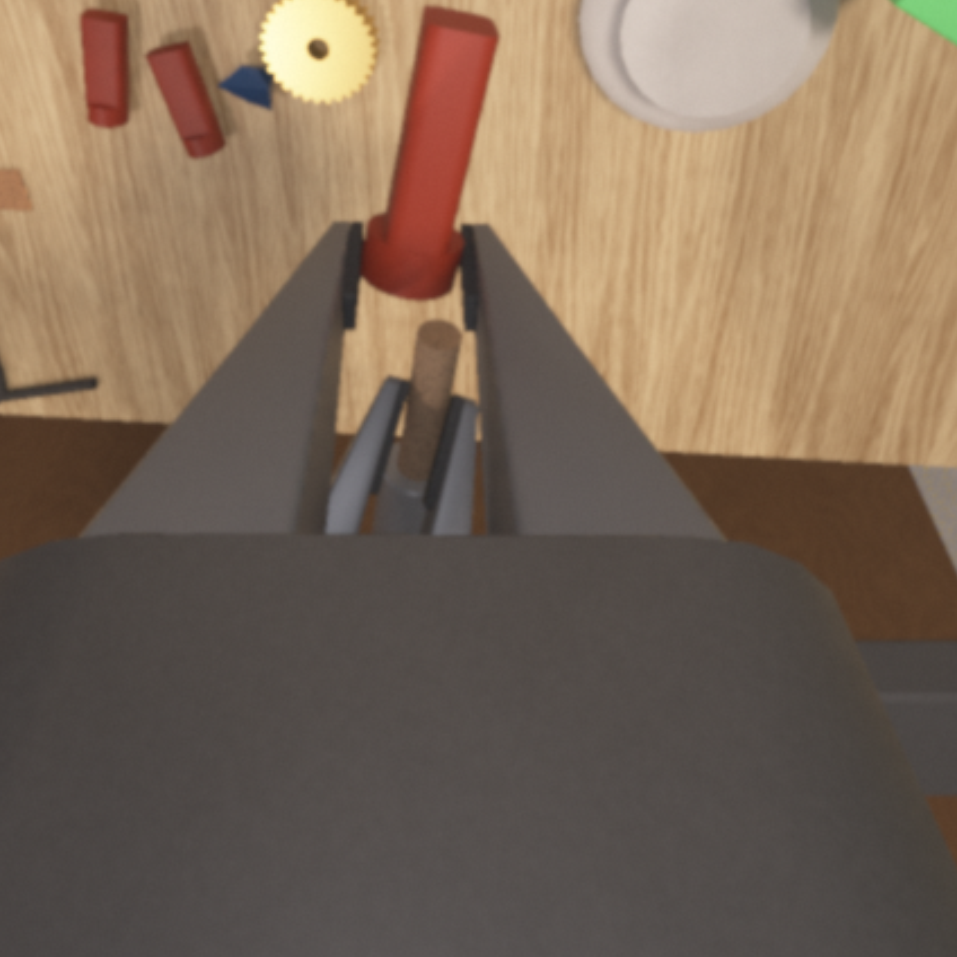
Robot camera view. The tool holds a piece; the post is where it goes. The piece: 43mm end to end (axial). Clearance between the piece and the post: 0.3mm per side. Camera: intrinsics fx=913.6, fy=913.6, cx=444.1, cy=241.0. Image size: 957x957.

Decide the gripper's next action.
Swing the piece's rear end 3° left and 11° to the near side, pivoting on its leading end. Move the piece 7 mm right and 12 mm to the far side. Then slide it straight on.

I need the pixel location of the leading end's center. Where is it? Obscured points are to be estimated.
(406, 277)

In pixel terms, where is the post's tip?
(439, 334)

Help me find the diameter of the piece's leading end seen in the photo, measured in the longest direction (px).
97

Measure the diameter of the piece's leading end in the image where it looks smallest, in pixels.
43

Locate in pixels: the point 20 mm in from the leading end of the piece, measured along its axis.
(429, 166)

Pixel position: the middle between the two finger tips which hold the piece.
(411, 238)

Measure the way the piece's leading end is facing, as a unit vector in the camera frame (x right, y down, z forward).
[-0.20, 0.89, 0.40]

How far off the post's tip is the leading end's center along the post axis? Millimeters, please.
21 mm

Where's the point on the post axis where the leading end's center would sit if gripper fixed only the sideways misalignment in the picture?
(455, 243)

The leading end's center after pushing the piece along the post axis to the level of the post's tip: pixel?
(393, 370)

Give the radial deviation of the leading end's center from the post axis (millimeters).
14
